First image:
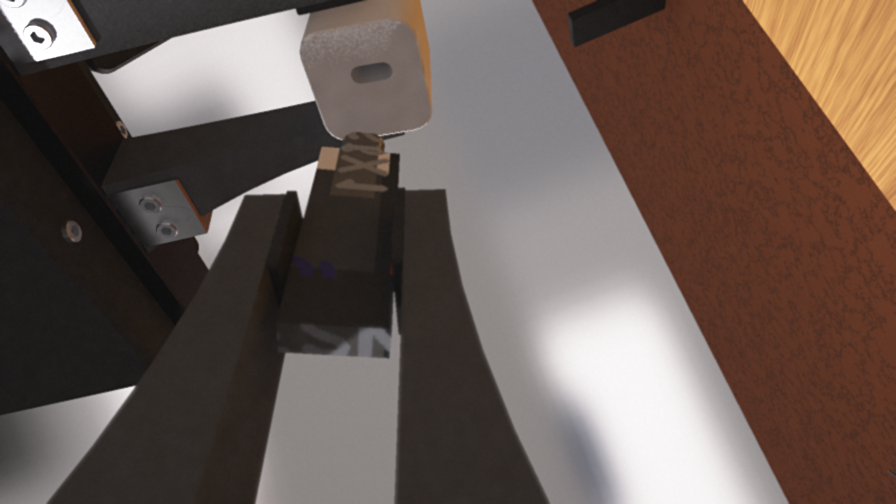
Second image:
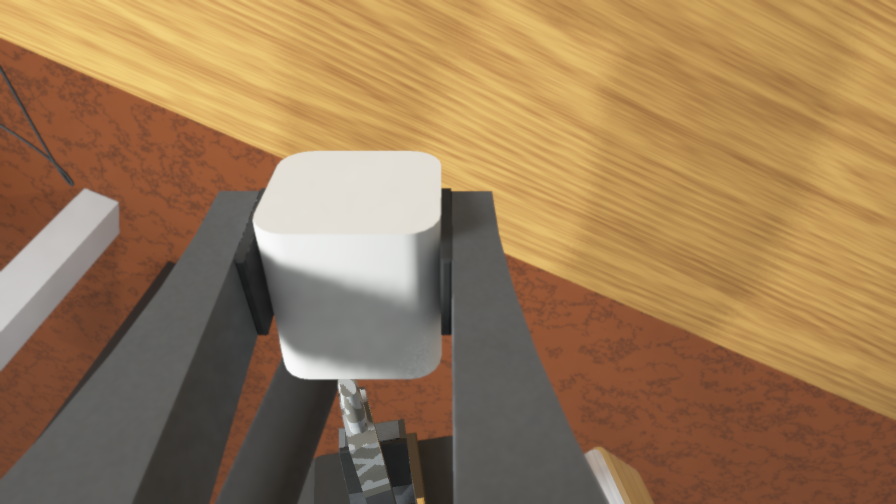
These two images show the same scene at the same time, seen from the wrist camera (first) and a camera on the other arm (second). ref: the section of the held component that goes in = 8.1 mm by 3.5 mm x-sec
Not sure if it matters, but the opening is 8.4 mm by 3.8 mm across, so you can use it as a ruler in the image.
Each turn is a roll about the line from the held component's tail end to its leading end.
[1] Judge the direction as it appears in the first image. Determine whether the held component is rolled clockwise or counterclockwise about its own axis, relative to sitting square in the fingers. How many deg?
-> 8° clockwise
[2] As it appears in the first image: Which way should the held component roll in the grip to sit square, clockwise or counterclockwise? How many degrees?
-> 8° counterclockwise
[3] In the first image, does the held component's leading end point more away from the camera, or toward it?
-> away
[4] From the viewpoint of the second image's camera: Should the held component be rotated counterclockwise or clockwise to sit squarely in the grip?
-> clockwise
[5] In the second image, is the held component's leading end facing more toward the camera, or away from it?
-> toward
